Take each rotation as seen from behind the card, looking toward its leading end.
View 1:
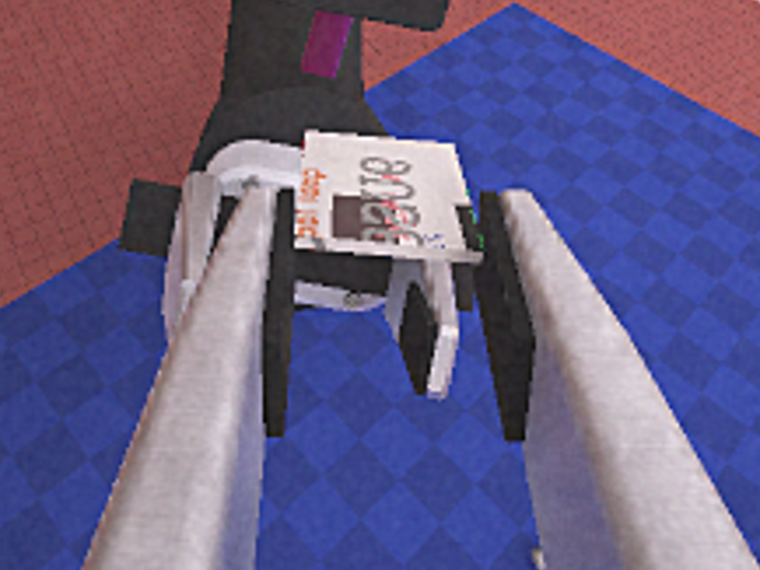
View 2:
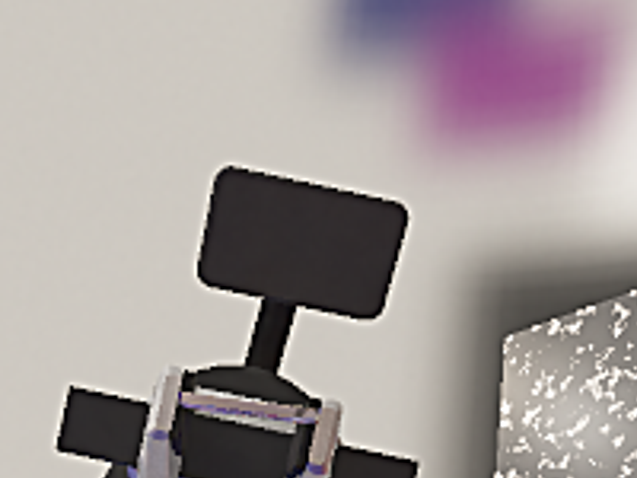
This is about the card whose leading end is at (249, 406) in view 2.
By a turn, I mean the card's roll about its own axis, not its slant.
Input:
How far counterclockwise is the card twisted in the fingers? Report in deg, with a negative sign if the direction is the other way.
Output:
-5
